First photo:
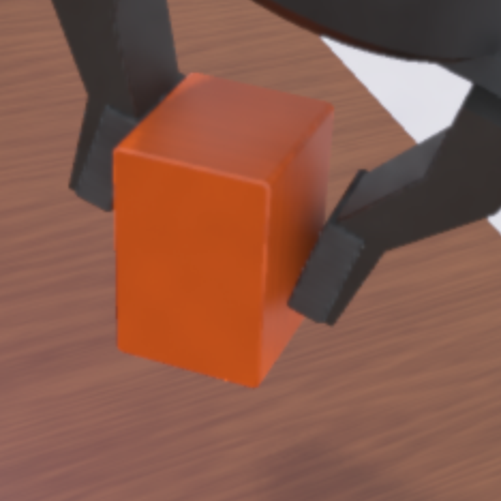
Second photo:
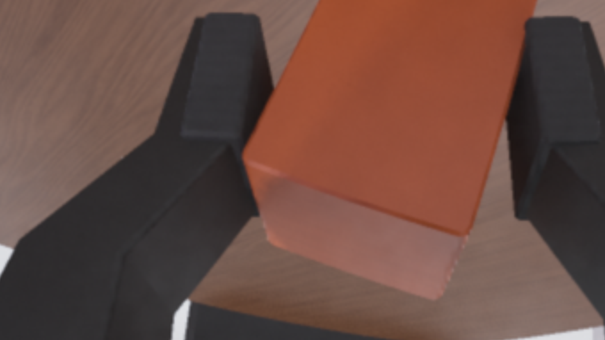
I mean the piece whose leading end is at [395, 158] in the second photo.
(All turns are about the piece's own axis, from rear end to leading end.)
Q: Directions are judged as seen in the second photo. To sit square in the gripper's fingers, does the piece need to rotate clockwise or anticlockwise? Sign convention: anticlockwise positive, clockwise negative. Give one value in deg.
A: 18

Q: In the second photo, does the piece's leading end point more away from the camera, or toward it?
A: Away
